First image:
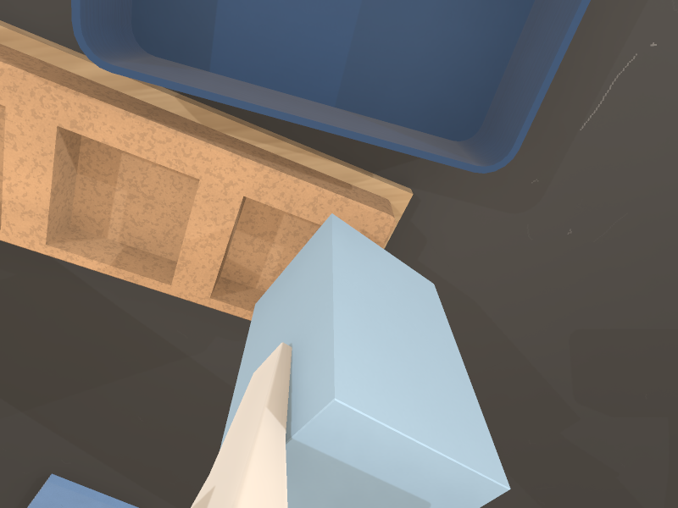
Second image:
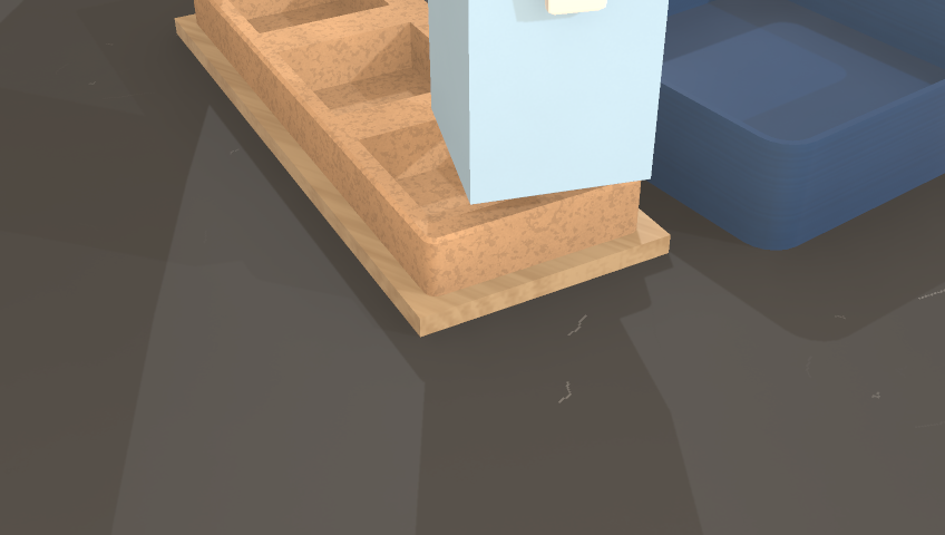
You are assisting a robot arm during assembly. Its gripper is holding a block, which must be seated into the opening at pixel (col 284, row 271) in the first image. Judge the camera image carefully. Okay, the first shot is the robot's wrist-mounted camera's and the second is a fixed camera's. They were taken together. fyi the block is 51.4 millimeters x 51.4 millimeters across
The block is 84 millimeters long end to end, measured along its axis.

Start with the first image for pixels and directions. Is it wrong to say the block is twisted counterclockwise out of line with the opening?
Yes
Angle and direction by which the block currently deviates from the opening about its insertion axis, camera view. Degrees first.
15° clockwise
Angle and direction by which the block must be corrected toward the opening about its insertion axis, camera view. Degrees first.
15° counterclockwise
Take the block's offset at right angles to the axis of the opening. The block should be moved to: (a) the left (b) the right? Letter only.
a
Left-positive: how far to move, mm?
25.4 mm
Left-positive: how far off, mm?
-25.4 mm
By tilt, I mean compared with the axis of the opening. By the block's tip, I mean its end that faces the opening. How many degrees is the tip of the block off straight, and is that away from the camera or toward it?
2°, toward the camera
